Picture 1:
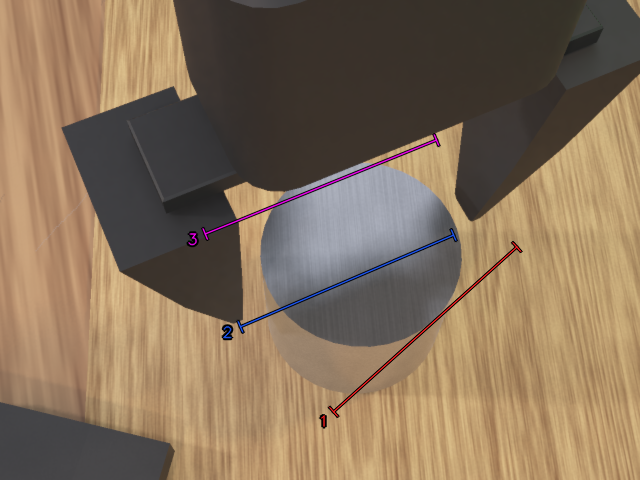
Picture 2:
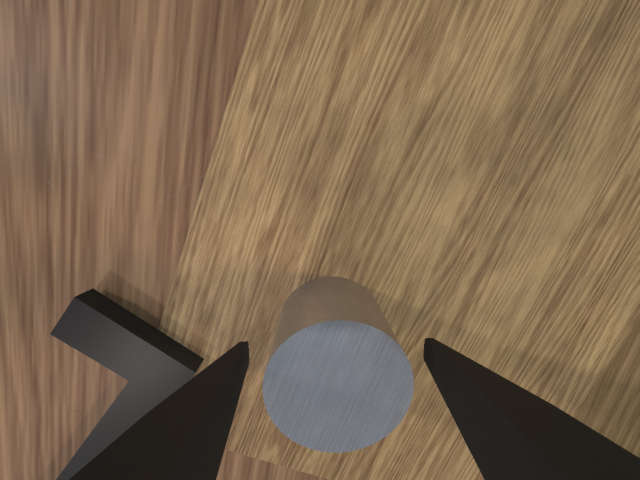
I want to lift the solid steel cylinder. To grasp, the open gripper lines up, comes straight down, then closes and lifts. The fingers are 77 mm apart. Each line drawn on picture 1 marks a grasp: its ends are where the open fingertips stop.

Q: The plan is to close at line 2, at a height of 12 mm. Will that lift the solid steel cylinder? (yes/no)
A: yes
